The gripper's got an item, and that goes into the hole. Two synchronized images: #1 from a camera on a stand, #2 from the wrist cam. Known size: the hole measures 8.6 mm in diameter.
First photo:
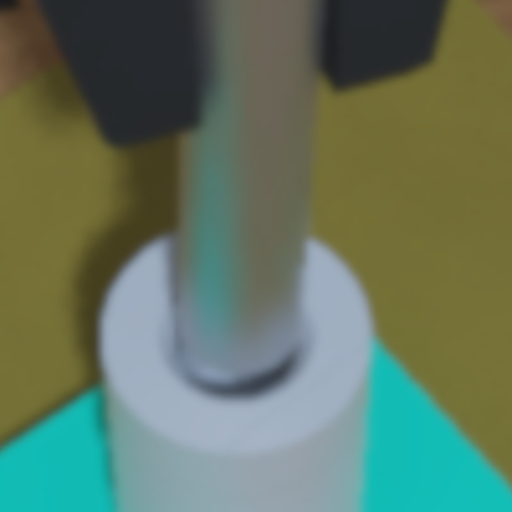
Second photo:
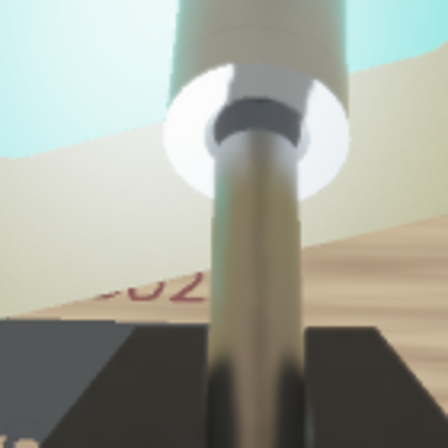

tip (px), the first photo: (239, 321)
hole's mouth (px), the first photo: (236, 334)
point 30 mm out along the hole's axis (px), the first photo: (232, 75)
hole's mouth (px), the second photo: (256, 137)
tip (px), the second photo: (255, 162)
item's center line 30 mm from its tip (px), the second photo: (255, 397)
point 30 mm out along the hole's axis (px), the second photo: (247, 364)
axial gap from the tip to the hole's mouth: 2.8 mm
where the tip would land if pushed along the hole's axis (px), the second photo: (256, 143)
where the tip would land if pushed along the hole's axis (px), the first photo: (240, 343)
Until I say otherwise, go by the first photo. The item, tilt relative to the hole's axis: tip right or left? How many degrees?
left, 2°
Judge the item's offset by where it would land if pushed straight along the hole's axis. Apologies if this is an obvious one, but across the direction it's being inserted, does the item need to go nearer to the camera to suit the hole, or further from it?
further
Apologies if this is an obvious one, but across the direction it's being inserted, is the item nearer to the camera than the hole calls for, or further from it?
nearer
